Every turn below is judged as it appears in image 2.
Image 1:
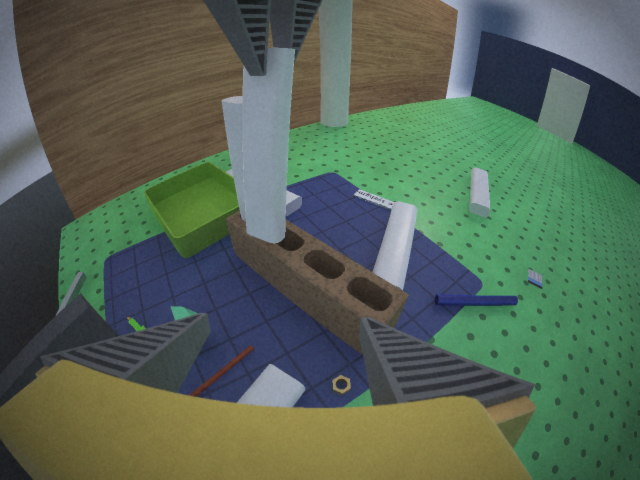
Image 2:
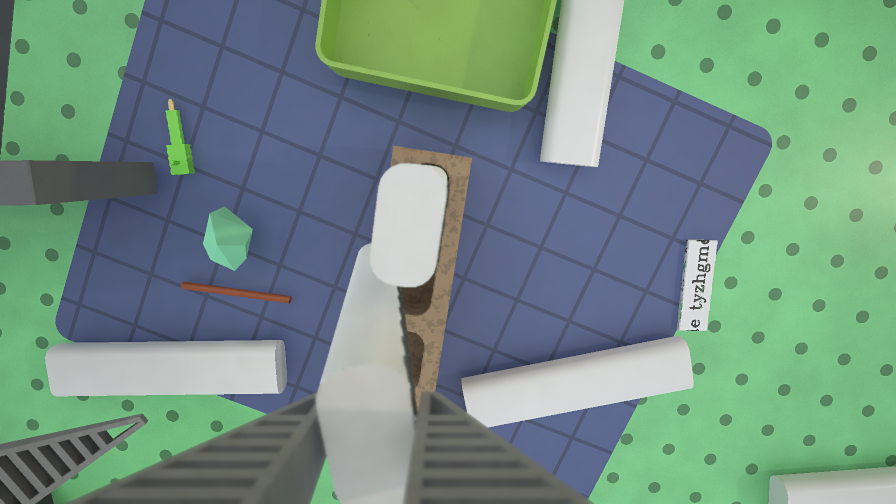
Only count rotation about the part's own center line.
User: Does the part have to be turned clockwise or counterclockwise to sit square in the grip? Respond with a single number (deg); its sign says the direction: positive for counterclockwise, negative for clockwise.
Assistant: -8
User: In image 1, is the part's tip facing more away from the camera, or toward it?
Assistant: away
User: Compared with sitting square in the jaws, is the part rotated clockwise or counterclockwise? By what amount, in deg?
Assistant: counterclockwise, 8°
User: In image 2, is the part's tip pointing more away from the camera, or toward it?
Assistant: away
